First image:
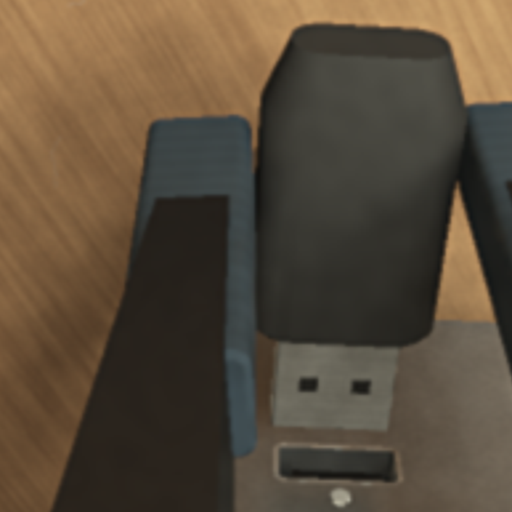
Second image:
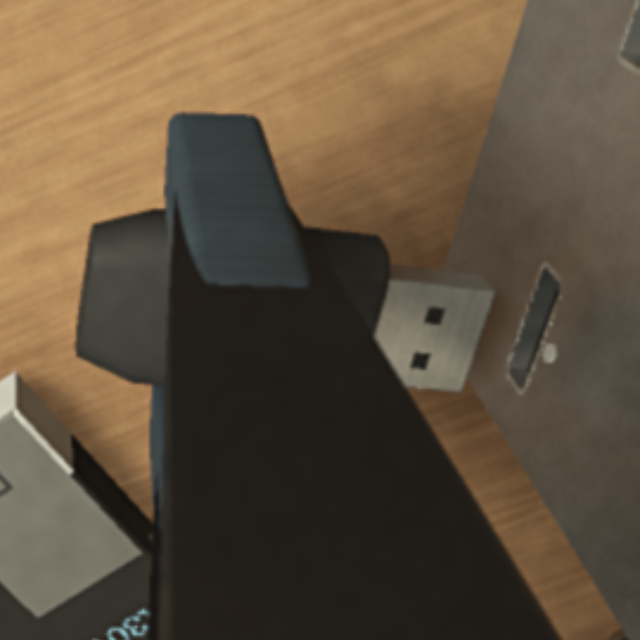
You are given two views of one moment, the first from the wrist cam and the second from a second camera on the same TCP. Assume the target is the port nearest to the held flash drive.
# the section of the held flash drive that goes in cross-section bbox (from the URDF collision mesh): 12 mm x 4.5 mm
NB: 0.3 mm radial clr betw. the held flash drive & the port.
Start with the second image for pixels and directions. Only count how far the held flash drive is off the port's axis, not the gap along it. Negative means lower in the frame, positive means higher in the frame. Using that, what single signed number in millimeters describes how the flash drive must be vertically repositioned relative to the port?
+1.2 mm
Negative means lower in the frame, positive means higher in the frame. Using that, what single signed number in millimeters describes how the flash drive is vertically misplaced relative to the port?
-1.2 mm
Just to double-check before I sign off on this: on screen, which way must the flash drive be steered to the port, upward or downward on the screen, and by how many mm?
Upward, 1.2 mm
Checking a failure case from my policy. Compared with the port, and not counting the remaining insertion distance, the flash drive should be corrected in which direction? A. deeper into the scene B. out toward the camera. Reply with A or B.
B
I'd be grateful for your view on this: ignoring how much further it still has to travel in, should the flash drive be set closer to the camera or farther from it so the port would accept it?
closer
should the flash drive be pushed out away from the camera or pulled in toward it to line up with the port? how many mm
pulled in toward the camera, 0.9 mm
